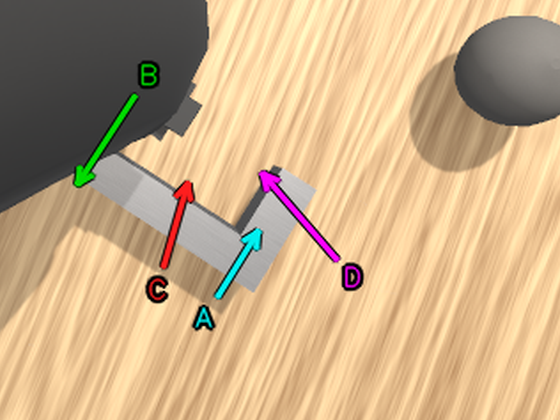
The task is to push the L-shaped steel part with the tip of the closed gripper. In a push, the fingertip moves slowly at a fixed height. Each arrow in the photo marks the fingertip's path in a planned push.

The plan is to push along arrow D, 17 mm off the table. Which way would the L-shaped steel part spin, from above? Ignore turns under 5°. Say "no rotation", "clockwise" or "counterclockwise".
counterclockwise
